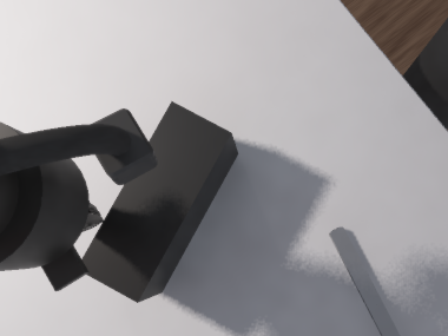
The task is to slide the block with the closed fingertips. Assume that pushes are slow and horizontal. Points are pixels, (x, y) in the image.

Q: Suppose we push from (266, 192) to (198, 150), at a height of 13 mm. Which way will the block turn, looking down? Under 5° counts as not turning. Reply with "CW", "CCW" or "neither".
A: CCW
